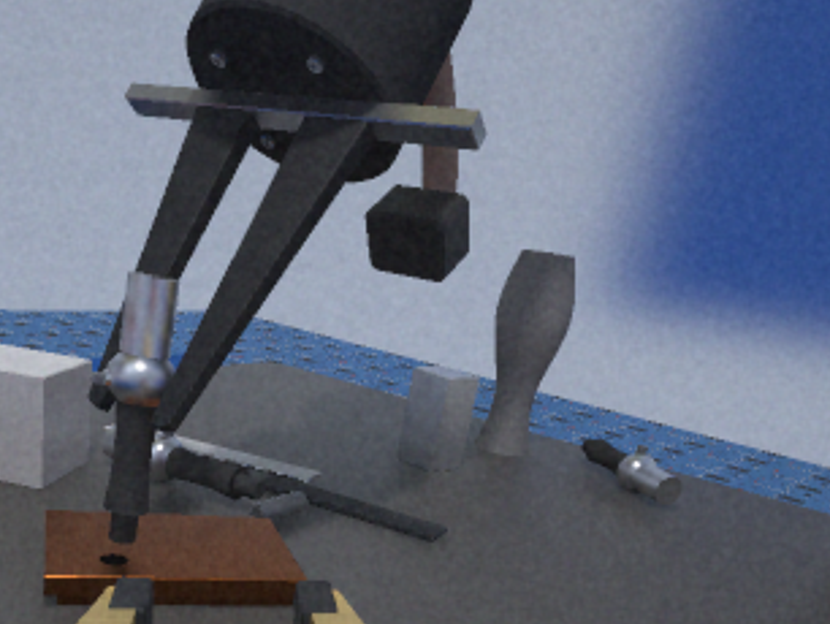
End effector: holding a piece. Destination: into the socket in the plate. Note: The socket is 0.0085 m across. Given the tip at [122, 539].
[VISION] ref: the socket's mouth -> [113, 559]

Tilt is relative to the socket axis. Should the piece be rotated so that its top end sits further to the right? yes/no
no

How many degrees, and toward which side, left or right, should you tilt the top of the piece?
3.2 degrees, left

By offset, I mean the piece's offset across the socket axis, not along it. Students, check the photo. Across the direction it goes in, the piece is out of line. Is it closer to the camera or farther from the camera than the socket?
Farther

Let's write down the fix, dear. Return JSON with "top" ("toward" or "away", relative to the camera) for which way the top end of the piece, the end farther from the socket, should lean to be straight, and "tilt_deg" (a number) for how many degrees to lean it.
{"top": "toward", "tilt_deg": 2.8}

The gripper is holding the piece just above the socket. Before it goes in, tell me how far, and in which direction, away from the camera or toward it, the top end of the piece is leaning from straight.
2.8 degrees, away from the camera

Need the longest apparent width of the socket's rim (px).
29

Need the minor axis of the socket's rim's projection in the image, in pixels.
11

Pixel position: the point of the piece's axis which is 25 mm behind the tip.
[131, 459]

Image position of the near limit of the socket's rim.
[113, 565]

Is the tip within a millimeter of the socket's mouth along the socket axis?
No

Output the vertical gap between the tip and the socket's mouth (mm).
4

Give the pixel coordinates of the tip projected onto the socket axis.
[114, 546]

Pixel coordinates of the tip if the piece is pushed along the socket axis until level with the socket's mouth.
[121, 552]
